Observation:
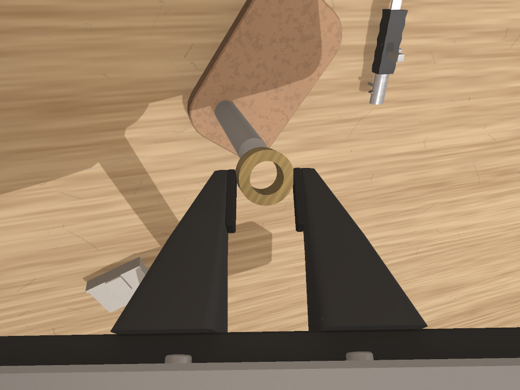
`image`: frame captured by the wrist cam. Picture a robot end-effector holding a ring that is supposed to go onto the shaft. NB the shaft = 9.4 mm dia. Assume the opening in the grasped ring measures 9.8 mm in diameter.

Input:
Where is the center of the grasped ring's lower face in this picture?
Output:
(261, 173)

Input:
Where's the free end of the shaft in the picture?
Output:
(254, 153)

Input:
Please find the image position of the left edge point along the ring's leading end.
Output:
(235, 176)

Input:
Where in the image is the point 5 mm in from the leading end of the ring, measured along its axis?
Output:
(264, 176)

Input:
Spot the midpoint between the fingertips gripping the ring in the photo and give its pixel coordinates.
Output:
(264, 173)

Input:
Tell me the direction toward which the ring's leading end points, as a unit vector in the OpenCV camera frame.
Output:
[-0.19, -0.24, 0.95]

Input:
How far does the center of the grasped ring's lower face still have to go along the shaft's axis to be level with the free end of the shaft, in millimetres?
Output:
6.8 mm

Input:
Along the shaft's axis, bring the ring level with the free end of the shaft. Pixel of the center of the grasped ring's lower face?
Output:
(255, 163)

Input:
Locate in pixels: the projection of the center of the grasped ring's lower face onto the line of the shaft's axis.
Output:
(260, 162)

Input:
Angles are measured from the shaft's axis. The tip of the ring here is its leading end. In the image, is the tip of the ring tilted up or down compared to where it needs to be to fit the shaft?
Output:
down

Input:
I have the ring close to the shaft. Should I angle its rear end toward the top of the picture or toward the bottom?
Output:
Bottom

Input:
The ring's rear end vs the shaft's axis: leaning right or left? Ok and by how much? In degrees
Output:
left, 5 degrees

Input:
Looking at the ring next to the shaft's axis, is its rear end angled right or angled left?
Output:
left

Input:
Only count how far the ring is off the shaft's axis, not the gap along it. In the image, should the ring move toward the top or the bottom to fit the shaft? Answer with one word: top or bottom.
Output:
top

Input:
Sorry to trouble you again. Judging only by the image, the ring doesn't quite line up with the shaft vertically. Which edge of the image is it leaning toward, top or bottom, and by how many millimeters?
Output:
Bottom, 3.7 mm
